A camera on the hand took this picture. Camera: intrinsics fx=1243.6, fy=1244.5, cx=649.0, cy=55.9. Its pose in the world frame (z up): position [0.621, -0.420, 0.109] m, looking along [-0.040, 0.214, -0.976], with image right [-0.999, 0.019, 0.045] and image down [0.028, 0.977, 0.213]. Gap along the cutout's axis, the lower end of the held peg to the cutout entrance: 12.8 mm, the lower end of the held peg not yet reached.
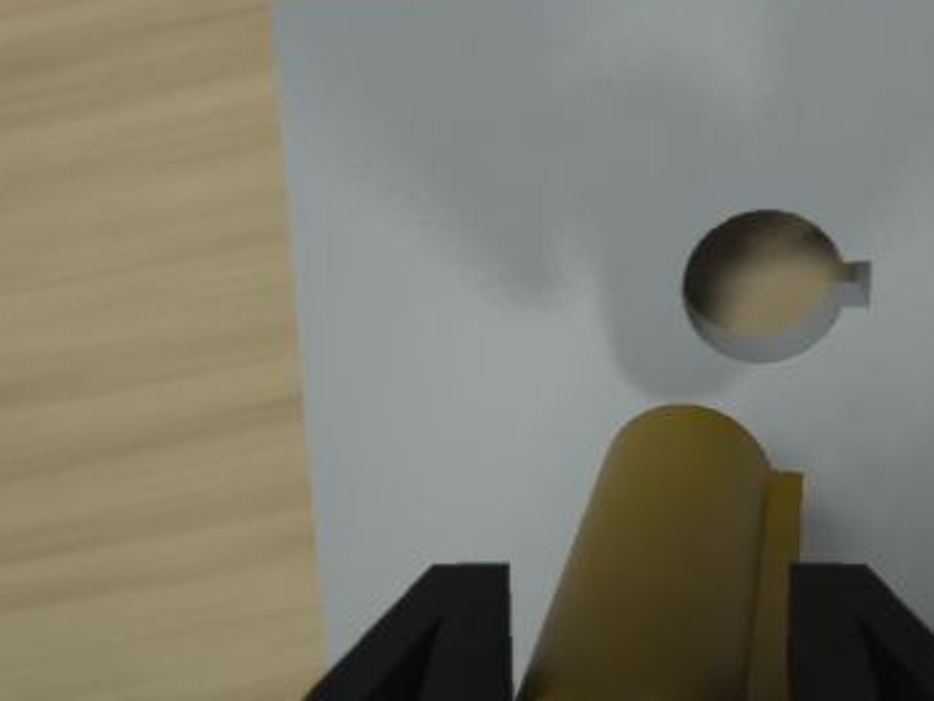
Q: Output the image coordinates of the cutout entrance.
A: [764, 289]

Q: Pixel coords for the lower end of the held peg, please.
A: [687, 484]

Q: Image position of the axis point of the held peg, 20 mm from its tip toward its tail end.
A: [646, 659]

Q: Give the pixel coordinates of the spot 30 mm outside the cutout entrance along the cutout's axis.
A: [831, 485]

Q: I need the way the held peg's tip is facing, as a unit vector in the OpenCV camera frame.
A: [0.15, -0.19, 0.97]

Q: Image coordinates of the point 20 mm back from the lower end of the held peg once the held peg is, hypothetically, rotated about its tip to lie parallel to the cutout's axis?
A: [712, 667]

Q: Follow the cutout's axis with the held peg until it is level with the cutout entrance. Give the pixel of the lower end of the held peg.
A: [676, 402]

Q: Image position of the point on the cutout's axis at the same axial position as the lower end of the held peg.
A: [788, 357]

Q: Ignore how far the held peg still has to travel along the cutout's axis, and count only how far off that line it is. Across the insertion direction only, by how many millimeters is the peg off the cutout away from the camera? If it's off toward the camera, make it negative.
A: +8 mm

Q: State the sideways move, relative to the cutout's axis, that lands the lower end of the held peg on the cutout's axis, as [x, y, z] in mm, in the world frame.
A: [-7.6, -10.1, 0.0]

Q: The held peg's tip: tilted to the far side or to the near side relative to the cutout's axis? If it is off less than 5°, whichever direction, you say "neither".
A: neither

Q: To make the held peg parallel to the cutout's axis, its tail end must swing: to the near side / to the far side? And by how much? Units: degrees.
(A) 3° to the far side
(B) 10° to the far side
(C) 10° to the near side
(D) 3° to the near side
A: A

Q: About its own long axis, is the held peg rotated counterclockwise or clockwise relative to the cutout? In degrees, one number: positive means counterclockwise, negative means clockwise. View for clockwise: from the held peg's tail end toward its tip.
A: -1

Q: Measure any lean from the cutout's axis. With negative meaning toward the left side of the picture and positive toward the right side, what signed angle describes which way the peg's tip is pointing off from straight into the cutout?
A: +11°

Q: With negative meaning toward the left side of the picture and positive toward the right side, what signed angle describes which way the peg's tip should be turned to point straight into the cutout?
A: -11°

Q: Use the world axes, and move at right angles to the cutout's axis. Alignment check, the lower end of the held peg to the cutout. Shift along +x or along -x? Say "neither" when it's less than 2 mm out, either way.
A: -x

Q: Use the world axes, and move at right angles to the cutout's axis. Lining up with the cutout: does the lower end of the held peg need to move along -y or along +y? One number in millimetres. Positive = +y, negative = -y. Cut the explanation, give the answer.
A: -10

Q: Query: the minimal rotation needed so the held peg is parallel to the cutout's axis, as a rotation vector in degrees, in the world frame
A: [-1, -11, 0]
